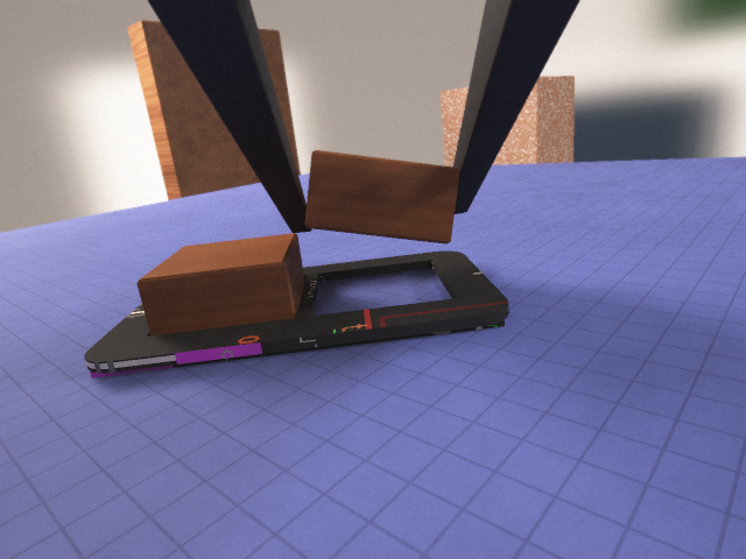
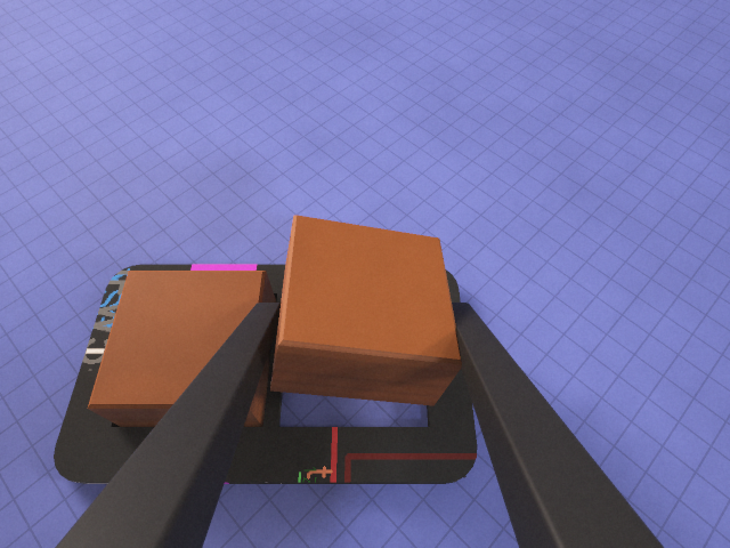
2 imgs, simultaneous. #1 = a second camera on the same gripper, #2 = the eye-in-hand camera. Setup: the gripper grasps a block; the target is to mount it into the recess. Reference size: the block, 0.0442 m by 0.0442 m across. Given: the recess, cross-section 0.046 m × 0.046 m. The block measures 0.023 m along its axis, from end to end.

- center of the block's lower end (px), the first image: [373, 235]
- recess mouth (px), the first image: [379, 284]
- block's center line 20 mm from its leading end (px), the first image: [380, 176]
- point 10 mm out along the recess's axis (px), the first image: [376, 257]
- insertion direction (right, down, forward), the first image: [0.11, 0.95, 0.30]
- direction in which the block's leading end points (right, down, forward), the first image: [-0.11, 0.99, 0.10]
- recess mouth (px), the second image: [354, 355]
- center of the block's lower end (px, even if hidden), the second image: [353, 331]
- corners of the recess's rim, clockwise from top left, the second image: [289, 293], [420, 293], [429, 426], [277, 426]
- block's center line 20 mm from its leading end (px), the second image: [369, 288]
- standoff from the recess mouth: 18 mm
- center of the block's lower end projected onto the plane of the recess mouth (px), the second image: [354, 354]
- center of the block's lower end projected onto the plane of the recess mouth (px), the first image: [379, 284]
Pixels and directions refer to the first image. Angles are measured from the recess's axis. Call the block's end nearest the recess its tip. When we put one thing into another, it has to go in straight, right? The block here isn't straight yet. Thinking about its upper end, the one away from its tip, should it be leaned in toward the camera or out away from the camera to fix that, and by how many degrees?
In toward the camera, 12 degrees.
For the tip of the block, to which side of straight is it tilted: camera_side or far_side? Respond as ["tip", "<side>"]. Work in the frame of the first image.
["tip", "camera_side"]
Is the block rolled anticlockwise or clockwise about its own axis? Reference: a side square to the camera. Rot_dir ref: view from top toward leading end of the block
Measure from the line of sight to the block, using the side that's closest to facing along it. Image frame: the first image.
anticlockwise
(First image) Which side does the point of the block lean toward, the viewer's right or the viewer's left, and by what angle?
The viewer's left, 13°
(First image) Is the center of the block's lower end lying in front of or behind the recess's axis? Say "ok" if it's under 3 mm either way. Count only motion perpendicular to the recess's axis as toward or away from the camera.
ok
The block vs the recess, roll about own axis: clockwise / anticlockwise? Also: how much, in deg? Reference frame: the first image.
0 deg
